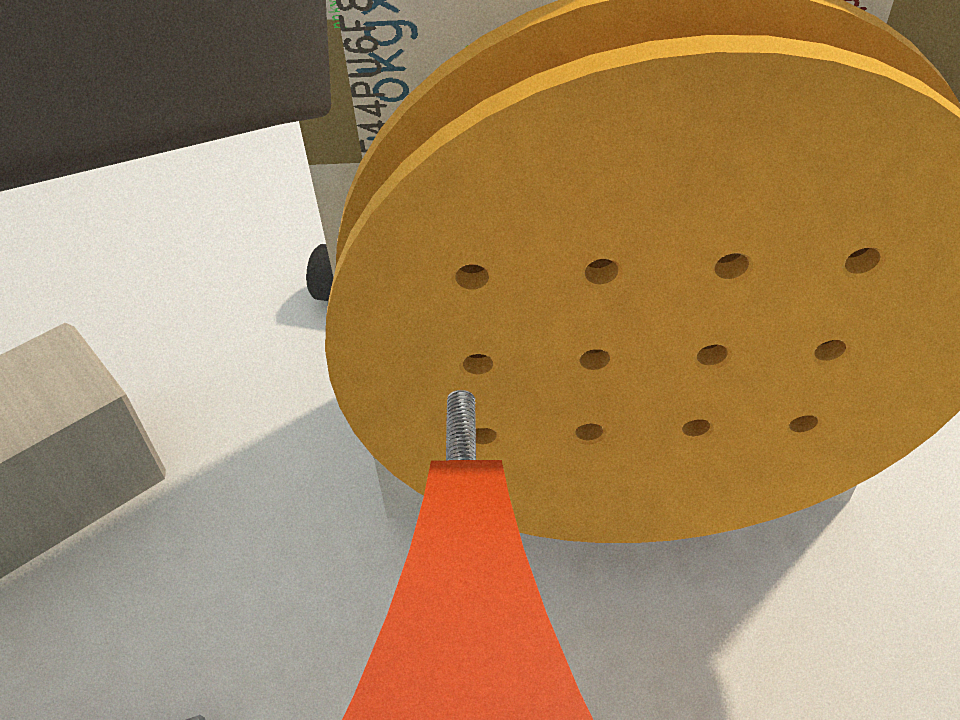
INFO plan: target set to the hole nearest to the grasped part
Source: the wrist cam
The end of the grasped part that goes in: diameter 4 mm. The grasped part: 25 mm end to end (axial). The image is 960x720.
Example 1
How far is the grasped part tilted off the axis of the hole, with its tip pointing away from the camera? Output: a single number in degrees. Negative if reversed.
0
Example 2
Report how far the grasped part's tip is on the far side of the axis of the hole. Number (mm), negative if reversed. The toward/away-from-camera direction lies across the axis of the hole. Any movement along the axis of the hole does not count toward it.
0.1
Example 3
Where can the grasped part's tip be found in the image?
(461, 398)
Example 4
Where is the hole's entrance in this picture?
(478, 366)
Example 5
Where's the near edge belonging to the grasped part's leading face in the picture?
(460, 388)
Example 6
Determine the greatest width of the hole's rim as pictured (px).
30 px
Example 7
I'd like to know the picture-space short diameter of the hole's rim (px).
20 px
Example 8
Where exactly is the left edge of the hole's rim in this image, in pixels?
(462, 366)
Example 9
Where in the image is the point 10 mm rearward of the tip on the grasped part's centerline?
(461, 456)
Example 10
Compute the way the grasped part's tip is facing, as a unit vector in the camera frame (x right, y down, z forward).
[-0.02, -0.74, 0.67]
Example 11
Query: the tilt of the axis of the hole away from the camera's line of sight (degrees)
48°
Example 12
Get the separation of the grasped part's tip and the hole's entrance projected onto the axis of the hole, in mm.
5.7 mm
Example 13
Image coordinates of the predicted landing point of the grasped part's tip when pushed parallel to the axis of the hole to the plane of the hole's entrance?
(461, 367)
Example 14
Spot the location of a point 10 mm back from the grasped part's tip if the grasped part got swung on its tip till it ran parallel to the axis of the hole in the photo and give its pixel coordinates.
(461, 456)
